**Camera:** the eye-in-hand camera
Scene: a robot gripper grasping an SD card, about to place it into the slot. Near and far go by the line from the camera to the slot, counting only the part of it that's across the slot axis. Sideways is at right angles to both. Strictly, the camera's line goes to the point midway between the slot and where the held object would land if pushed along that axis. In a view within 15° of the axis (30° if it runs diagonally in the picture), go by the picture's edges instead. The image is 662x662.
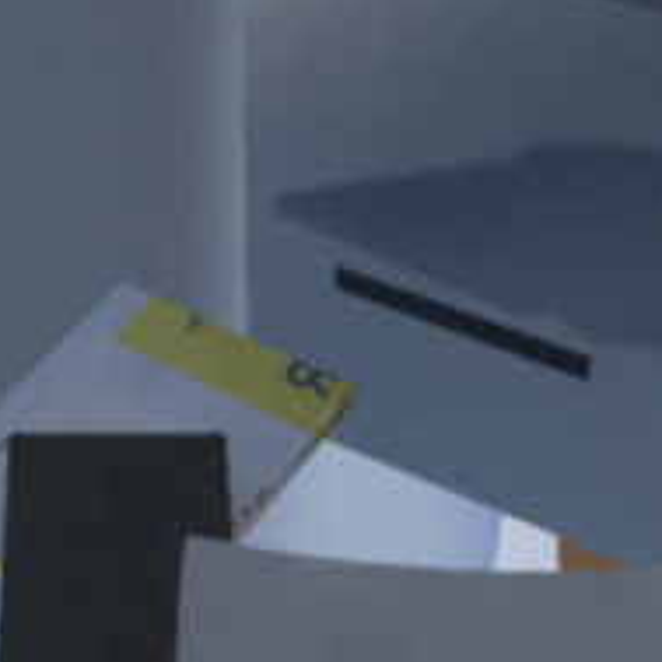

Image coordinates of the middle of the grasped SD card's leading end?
[235, 340]
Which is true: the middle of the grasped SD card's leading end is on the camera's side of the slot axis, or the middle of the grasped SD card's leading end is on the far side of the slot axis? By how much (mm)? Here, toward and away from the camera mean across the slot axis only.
far side, 8.1 mm
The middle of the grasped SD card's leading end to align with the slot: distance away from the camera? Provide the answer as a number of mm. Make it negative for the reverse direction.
-8.1
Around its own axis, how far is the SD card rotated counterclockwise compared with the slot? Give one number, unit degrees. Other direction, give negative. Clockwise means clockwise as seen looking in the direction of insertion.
-4
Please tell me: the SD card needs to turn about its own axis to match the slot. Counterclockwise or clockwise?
counterclockwise
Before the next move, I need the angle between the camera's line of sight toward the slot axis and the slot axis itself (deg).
45°
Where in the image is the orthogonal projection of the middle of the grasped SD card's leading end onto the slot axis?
[389, 398]
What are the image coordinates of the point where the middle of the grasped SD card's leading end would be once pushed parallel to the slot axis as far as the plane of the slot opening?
[307, 269]
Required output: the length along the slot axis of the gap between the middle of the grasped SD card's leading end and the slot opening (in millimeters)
11.9 mm
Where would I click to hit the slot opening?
[457, 321]
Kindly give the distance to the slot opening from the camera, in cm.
16.6 cm
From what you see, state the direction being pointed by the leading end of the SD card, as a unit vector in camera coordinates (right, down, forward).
[0.59, -0.61, 0.52]
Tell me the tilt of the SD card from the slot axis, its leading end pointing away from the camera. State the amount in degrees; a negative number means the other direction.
-3
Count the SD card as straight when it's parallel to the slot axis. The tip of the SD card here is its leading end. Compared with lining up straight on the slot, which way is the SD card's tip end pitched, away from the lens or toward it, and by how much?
Toward the lens, 3°
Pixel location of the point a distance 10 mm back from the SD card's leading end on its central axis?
[171, 410]
